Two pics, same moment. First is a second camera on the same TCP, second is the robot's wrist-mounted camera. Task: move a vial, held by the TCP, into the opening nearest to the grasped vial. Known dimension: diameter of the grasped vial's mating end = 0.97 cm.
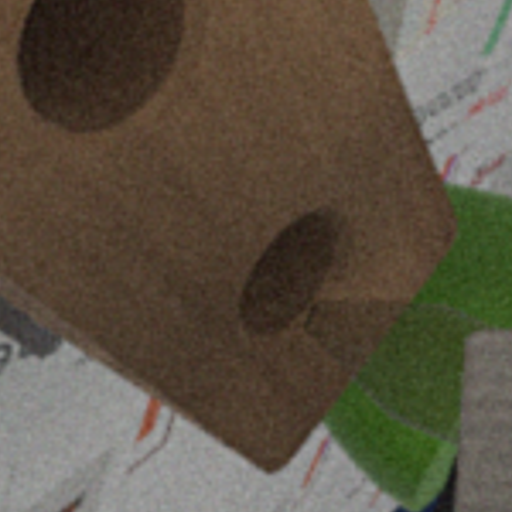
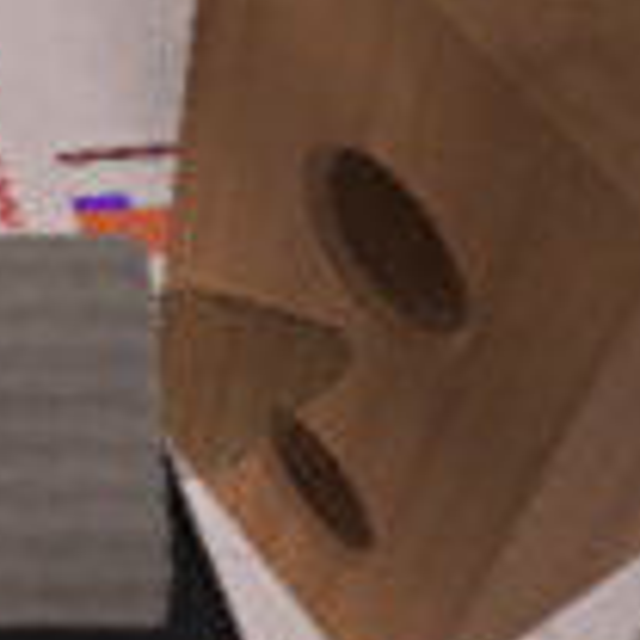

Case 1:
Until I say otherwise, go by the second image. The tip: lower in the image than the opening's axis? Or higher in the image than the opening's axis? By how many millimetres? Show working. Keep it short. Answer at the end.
Tip at [338, 349], opening at [383, 251]
Gap along the axis ≈ 4.4 mm
Pushed straight in, it lands at [402, 308]
Its miss has a component of 58.7 px toward the bottom of the picture
Scale that way ≈ 18.95 px/mm
Offset = 58.7 / 18.95 = 3.1 mm
Answer: Lower, 3.1 mm

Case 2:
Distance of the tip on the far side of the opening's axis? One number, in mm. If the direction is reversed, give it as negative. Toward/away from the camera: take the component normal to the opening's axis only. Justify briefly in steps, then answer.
The second image: tip at [338, 349], opening at [383, 251]
The first image: tip at [311, 314], opening at [297, 280]
Let g be the gap along the axis, d the offset away from the second image's camera, and s the offset downward in the second image
s ≈ 3.1 mm
In the second image it looks 4.8 mm out along the axis: 0.9 g + 0.43 d - 0.01 s = 4.8
In the first image it looks 2.2 mm out along the axis: 0.87 g - 0.42 d - 0.25 s = 2.2
Solving: g = 4.4 mm, d = 2.0 mm
Answer: 2.0

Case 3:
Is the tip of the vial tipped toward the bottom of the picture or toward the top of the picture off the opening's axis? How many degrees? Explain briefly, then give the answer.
Tip at [338, 349]
10 mm back along its center line: [178, 383]
If it were straight, that would be at [186, 445]
The difference has a component of 56.9 px toward the top of the picture
At about 19.59 px/mm, that's 56.9 / 19.59 = 2.9 mm
Its rear end leans asin(2.9 / 10) = 17° that way, so its tip points toward the bottom of the picture
Answer: Down, 17 degrees

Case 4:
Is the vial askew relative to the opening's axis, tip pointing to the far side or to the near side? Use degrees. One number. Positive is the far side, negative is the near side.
14
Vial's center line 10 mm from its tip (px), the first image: [430, 366]
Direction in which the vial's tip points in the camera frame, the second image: [0.91, -0.15, 0.40]
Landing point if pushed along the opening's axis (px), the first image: [267, 288]

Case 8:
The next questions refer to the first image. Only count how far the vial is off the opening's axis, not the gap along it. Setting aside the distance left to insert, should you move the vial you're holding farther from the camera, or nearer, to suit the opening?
Farther

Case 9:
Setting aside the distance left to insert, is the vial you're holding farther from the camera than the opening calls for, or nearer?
Nearer
